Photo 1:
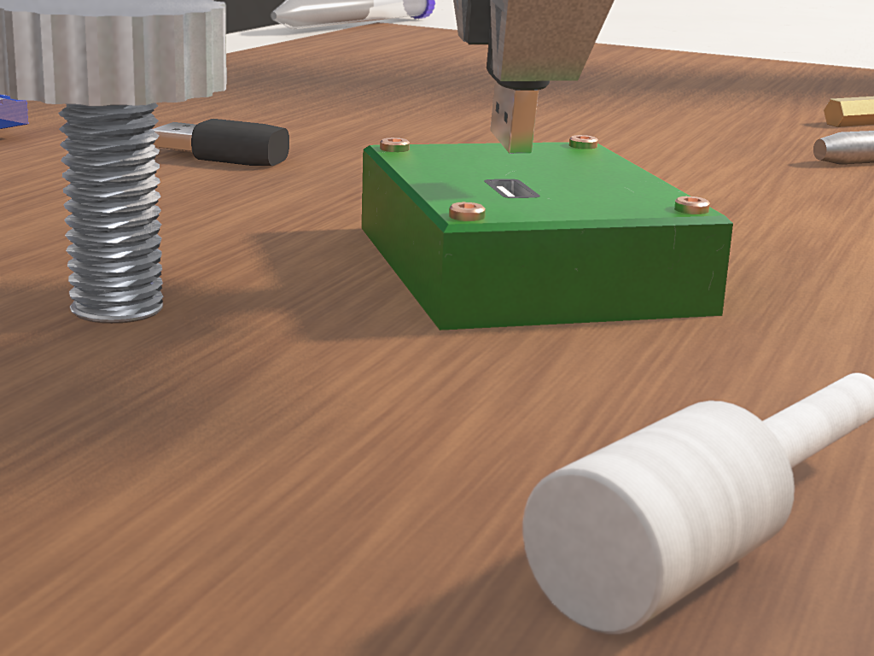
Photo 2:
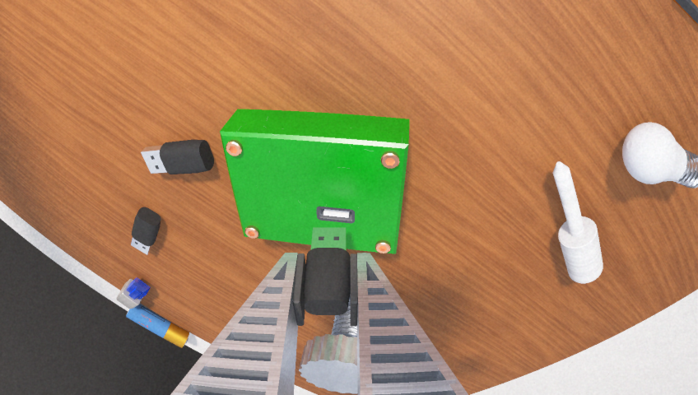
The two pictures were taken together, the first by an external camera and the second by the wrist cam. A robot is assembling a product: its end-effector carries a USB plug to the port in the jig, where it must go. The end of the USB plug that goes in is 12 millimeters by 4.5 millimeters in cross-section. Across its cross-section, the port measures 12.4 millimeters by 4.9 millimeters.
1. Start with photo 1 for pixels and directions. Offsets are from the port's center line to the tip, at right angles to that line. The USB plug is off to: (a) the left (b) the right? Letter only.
a
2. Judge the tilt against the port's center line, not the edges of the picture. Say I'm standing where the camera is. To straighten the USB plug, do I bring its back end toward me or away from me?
Away
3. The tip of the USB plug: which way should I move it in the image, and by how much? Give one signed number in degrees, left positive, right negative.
-2°
